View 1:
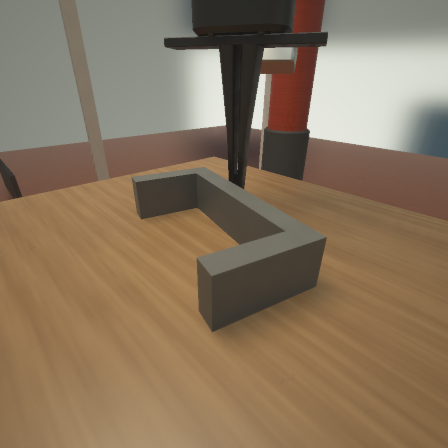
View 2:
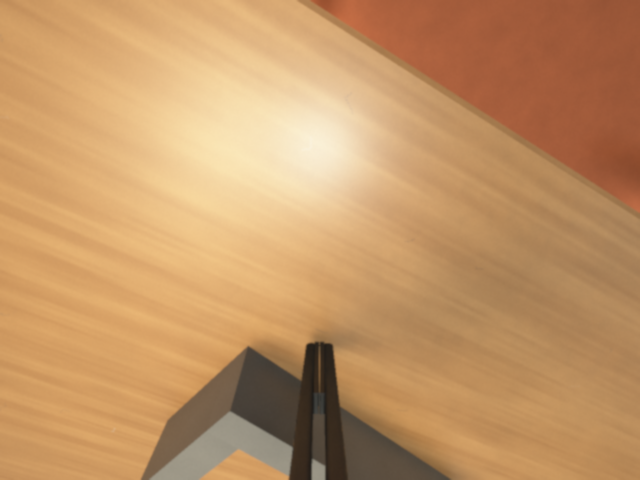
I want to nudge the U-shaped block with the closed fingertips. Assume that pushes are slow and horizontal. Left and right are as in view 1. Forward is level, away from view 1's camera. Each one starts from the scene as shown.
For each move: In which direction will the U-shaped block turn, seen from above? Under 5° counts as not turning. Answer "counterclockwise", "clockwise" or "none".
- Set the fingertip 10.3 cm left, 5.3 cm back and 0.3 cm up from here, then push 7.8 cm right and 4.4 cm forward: clockwise
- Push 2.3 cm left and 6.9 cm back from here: counterclockwise
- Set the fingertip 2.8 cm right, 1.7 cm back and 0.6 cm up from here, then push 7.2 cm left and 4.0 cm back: counterclockwise
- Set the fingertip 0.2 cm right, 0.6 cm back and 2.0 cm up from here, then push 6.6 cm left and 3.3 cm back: counterclockwise
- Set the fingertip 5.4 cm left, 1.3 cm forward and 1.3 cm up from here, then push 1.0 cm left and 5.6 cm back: counterclockwise
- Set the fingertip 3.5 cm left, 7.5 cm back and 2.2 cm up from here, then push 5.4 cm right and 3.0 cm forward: none
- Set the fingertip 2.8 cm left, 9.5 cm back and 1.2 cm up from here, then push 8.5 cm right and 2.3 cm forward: counterclockwise
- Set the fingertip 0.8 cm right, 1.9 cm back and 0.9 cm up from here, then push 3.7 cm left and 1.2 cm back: counterclockwise
